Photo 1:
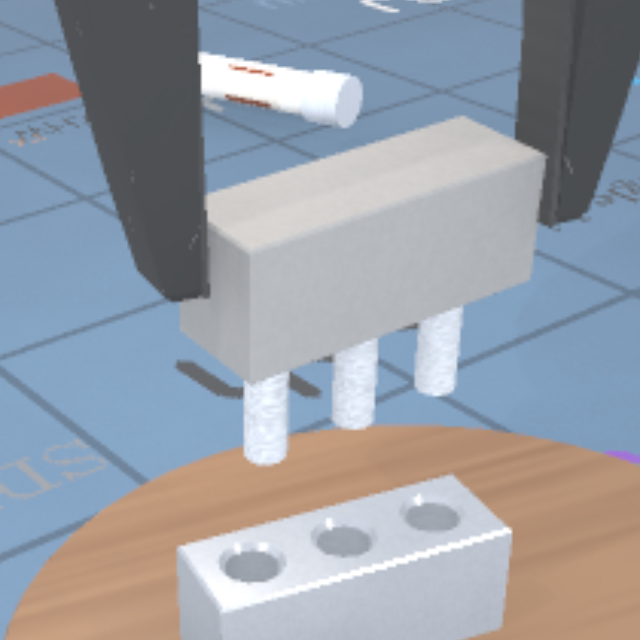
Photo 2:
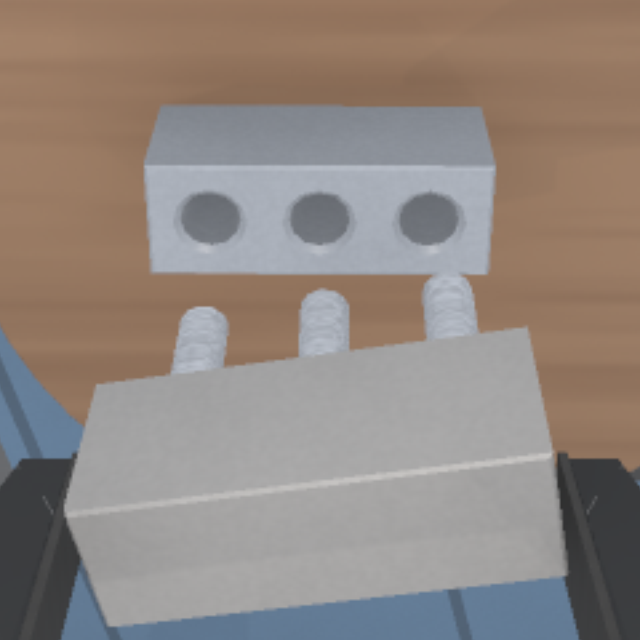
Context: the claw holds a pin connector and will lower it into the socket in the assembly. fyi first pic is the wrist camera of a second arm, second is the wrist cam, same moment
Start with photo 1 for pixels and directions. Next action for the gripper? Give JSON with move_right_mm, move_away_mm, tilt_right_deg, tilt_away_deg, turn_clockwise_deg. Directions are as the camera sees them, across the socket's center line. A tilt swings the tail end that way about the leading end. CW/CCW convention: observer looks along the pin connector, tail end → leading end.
{"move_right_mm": -0.5, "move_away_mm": -0.4, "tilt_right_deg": -1, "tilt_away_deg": 3, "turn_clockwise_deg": 11}
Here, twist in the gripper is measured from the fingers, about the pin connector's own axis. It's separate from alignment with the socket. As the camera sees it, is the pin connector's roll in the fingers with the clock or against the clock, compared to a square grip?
against the clock
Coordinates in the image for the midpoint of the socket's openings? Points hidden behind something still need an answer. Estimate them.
(344, 537)
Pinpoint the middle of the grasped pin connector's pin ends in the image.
(352, 417)
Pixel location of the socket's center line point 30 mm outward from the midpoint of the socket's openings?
(351, 310)
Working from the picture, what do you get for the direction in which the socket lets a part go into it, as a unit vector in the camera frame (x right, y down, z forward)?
[0.05, 0.82, 0.57]
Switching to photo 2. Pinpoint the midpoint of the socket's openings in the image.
(319, 222)
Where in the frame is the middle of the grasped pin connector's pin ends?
(324, 309)
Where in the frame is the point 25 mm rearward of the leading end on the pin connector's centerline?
(319, 506)
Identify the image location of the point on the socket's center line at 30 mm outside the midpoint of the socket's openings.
(316, 400)
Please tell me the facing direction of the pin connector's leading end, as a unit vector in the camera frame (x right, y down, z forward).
[0.02, -0.48, 0.88]
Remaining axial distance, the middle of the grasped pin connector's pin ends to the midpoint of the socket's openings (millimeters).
16 mm
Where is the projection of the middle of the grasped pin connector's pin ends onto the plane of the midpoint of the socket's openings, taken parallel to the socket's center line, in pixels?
(325, 222)
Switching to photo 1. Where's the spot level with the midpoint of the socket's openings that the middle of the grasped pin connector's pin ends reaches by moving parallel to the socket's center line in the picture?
(348, 535)
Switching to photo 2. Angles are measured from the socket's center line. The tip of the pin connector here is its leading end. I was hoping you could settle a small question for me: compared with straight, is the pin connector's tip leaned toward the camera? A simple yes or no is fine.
Yes
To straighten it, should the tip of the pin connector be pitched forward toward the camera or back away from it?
The tip should be pitched back away from the camera.
